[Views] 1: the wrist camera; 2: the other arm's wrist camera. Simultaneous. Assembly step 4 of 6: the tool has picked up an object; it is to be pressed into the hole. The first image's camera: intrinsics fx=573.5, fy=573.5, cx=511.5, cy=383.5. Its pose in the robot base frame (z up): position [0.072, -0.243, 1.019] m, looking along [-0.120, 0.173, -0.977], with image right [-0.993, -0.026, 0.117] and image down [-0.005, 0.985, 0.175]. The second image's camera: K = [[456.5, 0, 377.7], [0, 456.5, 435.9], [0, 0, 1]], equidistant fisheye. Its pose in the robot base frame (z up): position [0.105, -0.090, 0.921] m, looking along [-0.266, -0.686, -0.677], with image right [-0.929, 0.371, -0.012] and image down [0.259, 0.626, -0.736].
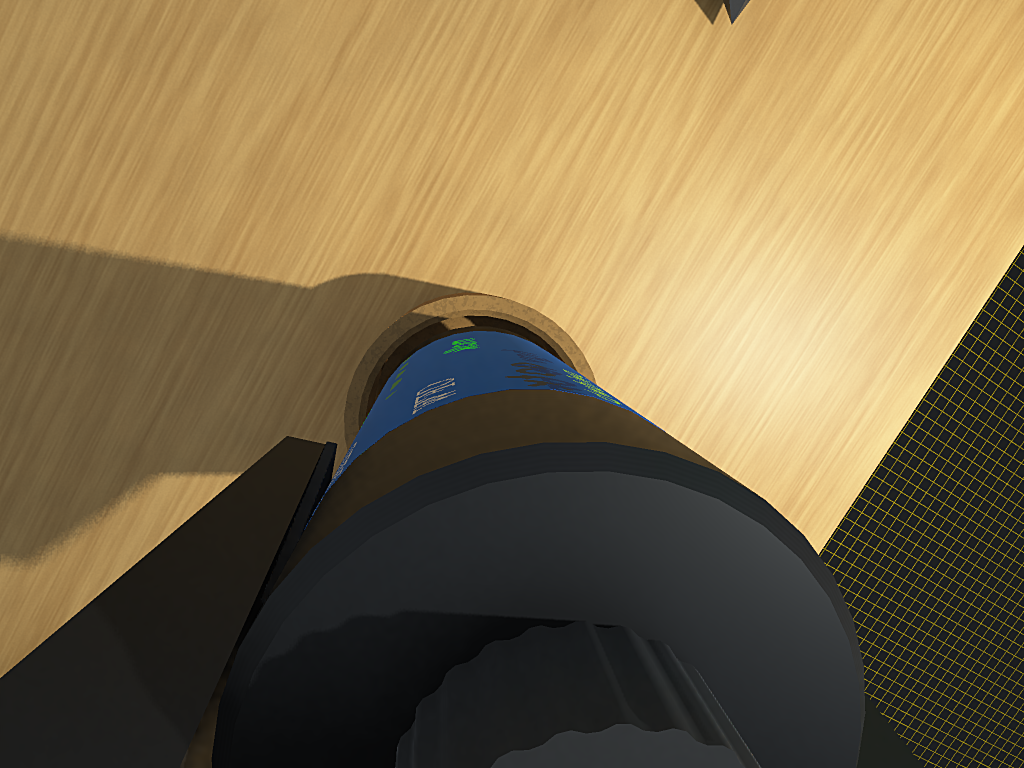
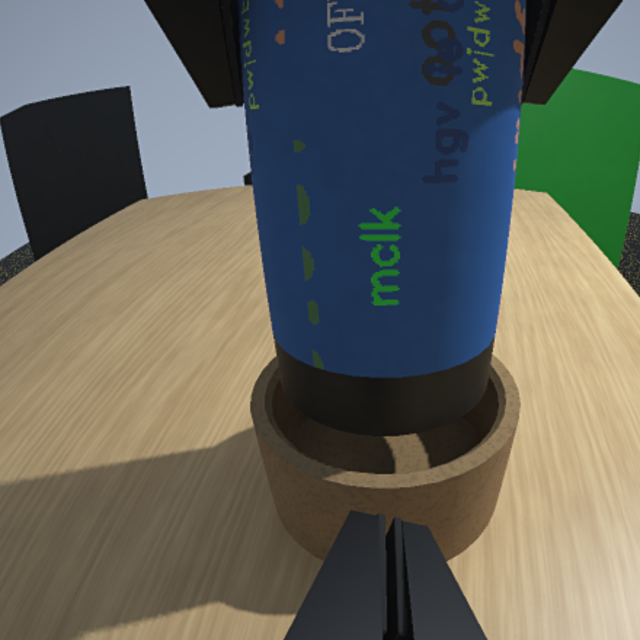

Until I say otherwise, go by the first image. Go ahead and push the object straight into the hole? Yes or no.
Yes. It's lined up and straight, so slide it straight in.
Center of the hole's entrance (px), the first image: (476, 425)
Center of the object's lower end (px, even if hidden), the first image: (477, 424)
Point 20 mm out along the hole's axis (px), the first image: (480, 442)
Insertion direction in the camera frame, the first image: [-0.12, -0.18, 0.98]
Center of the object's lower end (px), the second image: (384, 371)
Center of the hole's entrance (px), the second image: (385, 385)
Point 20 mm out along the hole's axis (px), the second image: (385, 329)
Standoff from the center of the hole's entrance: 4.3 mm
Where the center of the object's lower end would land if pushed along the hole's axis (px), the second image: (384, 382)
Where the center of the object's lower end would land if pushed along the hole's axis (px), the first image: (477, 421)
